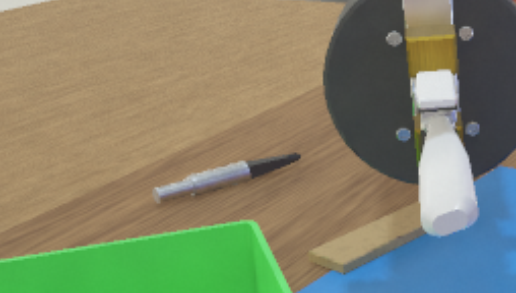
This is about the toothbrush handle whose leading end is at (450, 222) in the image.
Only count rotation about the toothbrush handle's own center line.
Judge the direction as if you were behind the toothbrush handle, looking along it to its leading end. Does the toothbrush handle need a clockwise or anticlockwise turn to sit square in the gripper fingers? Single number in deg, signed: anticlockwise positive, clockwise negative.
16.2
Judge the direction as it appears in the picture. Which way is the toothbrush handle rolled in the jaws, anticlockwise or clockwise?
anticlockwise
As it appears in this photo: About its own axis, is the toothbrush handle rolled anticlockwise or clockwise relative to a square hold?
anticlockwise
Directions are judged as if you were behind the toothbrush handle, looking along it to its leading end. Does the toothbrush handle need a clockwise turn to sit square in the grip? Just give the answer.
no
